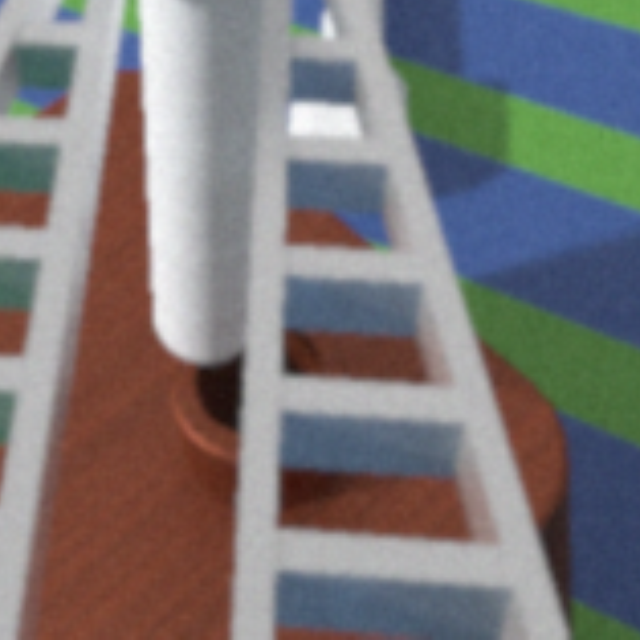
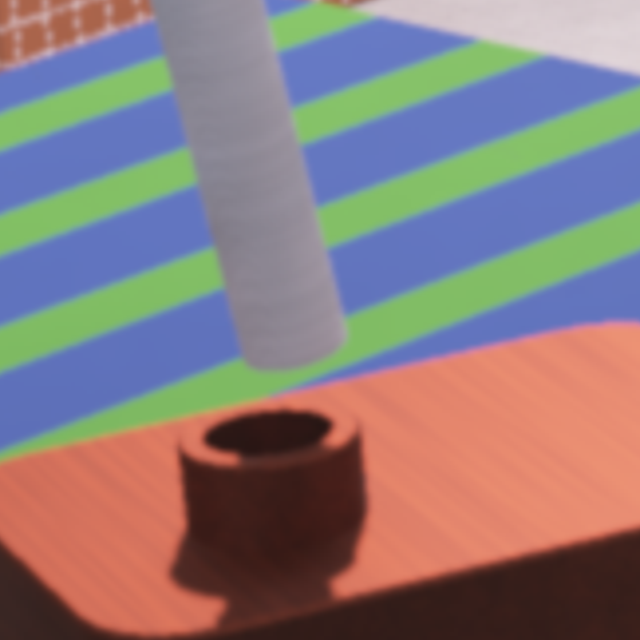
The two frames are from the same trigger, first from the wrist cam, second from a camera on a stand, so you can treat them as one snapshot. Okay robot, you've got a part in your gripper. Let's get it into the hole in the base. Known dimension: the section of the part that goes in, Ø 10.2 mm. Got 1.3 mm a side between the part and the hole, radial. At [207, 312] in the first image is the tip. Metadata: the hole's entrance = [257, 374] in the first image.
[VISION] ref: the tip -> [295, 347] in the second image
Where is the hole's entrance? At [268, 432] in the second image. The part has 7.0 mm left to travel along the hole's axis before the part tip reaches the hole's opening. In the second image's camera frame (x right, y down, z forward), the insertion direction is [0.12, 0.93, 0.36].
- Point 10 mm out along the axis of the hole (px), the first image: [246, 308]
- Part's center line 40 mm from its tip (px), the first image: [204, 37]
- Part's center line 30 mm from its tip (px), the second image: [221, 58]
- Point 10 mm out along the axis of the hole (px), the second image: [257, 332]
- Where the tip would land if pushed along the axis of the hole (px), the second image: [302, 416]
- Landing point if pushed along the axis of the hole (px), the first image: [216, 358]
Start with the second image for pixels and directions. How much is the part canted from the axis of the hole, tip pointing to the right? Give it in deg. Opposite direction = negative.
+8
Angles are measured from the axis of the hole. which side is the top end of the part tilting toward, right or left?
left
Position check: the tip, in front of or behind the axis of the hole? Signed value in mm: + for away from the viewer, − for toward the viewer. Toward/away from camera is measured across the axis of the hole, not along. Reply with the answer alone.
+3.2
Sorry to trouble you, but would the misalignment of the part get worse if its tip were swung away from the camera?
Yes
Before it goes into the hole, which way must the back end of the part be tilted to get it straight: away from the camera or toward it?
The back end must be tilted 5° away from the camera.
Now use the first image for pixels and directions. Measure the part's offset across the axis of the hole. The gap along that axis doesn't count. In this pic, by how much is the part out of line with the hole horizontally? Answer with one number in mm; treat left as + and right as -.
+3.8 mm
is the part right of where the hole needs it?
no
